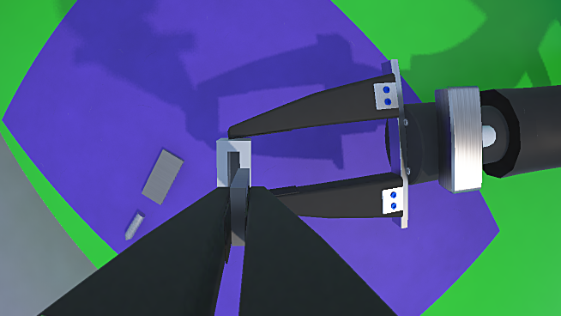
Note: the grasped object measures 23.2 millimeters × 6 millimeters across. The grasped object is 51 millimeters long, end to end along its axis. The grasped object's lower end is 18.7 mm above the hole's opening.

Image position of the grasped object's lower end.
[244, 189]
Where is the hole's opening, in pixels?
[233, 171]
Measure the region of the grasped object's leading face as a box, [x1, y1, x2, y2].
[238, 168, 249, 209]
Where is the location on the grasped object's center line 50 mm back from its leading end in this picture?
[238, 216]
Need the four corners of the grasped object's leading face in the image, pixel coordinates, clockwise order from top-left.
[238, 168], [249, 168], [249, 209], [239, 209]
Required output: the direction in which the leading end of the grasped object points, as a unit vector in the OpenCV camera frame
[0.00, -0.16, 0.99]
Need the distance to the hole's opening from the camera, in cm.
17.6 cm
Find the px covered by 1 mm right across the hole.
1.6
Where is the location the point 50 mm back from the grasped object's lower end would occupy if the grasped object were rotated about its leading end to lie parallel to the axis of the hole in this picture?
[238, 221]
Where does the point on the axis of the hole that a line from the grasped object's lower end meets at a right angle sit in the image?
[231, 178]
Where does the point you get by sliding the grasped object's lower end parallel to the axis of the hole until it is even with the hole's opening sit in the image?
[245, 181]
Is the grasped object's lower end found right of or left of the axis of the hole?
Right
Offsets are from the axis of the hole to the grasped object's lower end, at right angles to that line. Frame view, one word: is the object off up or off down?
down
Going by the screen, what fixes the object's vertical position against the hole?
Bring it higher
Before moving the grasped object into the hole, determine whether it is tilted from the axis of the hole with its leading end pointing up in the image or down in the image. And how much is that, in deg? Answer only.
Down, 2.1°
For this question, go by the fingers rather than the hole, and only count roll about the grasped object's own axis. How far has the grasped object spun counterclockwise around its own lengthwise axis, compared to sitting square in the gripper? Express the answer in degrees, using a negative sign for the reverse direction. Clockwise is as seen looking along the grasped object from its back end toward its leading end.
0.0
